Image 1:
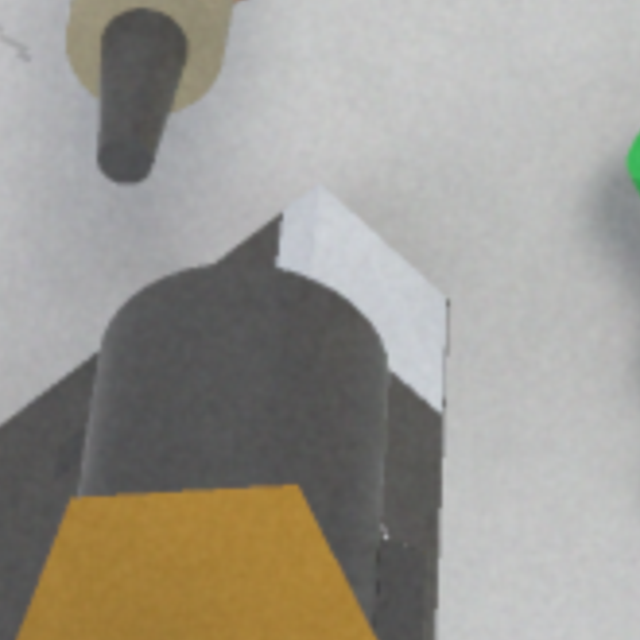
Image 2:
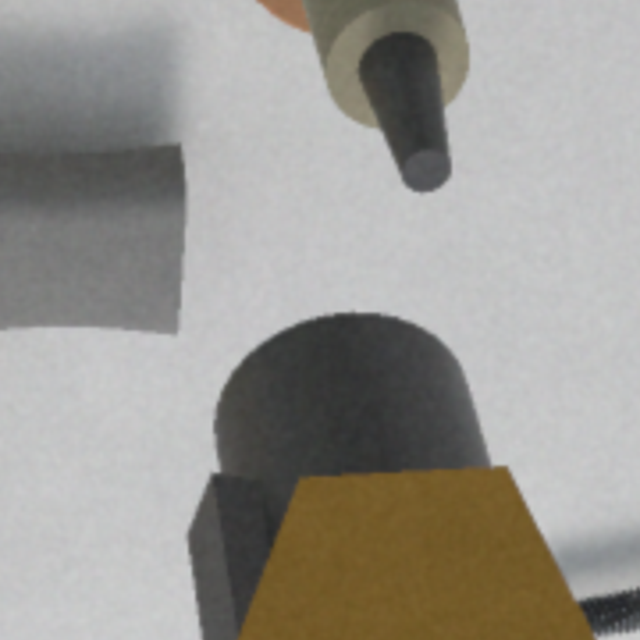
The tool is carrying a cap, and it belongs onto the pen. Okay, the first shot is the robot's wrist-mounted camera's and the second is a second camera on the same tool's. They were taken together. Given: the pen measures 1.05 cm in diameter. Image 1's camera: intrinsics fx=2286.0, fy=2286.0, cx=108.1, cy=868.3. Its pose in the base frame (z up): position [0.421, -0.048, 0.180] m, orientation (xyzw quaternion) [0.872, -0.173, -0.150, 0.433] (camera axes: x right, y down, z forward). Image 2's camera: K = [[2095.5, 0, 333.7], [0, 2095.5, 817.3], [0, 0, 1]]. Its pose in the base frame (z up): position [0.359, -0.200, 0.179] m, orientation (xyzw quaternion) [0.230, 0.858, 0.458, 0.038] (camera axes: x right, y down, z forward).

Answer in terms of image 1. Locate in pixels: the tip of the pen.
(124, 161)

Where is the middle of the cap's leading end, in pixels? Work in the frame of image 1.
(243, 368)

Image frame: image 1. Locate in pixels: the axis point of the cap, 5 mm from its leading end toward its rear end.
(235, 441)

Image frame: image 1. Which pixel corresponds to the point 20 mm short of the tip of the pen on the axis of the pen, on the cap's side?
(83, 405)

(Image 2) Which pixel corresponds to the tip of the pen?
(426, 171)

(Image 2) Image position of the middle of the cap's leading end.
(341, 416)

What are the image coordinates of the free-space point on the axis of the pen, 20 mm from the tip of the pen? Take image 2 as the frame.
(487, 393)

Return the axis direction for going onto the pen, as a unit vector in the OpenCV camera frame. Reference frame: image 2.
[-0.15, -0.80, 0.58]

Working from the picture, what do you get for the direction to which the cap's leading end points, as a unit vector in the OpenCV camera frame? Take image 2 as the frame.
[-0.14, -0.76, 0.63]

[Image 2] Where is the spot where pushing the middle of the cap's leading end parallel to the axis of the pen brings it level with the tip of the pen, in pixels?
(297, 210)

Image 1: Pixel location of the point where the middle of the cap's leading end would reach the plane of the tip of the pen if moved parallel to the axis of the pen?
(269, 142)

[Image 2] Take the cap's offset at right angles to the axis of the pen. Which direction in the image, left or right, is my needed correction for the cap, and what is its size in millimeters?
Right, 8 mm

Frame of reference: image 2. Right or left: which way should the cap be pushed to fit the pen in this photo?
It should be pushed to the right.

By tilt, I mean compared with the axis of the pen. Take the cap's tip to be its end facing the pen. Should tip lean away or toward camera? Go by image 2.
toward

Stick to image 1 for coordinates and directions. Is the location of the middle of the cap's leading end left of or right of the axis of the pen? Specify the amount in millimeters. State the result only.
8 mm right

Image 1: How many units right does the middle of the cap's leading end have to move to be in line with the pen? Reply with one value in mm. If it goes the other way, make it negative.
-8
